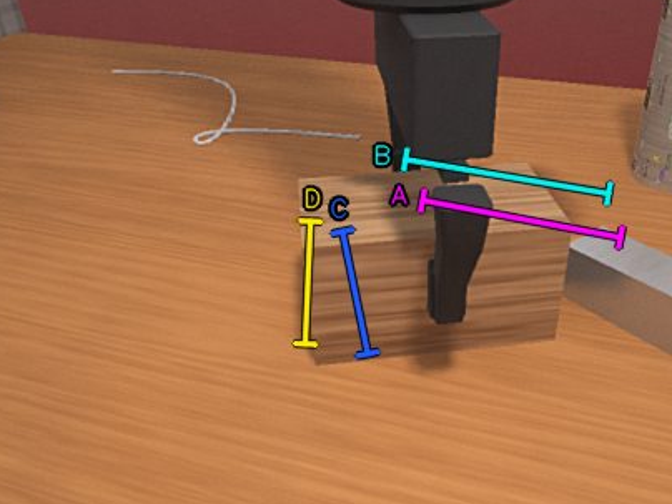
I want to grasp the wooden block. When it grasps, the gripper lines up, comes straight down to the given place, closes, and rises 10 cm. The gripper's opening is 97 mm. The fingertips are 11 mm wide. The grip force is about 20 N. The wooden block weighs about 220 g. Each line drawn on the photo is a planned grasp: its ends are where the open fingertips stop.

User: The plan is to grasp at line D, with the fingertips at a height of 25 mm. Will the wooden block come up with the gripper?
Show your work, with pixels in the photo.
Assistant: Open fingertips: [310, 221] and [305, 343]
Way in: clear.
The fingers overlap it by 32 mm from their tips.
Width at the pads: 60 mm
Once gripped, the pads press on it head-on.
Weight: about 220 g
Center of mass: [426, 259], 52 mm horizontally from the middle of where it's gripped
The pads can hold that.
Answer: Yes
